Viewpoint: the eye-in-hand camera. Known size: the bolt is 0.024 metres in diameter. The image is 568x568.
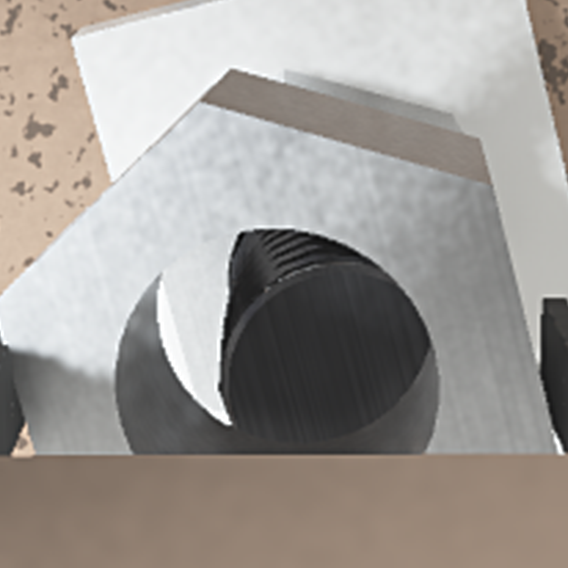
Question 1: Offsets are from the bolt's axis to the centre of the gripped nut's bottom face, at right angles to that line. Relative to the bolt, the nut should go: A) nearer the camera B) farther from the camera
B

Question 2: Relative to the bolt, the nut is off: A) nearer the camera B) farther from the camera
A

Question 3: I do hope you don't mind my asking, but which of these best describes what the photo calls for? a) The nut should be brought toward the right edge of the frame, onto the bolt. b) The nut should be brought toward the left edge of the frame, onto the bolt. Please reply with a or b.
a

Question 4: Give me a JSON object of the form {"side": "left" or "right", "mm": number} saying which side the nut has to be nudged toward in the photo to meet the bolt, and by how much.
{"side": "right", "mm": 3.9}

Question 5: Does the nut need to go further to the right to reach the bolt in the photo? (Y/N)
Y

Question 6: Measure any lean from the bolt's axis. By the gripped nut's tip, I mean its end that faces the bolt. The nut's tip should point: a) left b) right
a

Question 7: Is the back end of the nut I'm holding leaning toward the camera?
Yes.

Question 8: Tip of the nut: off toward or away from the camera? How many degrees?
Away, 2°

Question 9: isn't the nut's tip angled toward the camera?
no
